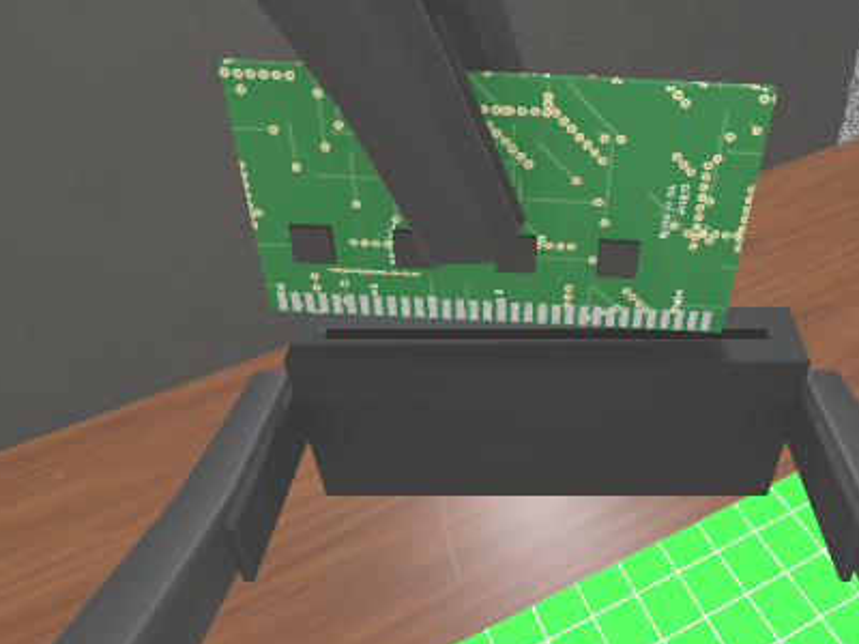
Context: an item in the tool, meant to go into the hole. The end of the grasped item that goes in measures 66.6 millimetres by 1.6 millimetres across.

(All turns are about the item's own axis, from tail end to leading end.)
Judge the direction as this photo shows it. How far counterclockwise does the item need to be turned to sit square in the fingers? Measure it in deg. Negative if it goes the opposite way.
-18
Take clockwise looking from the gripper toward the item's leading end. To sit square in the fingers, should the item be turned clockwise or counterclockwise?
Clockwise
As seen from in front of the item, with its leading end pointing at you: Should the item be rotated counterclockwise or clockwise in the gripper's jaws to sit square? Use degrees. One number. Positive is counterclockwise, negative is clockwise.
18
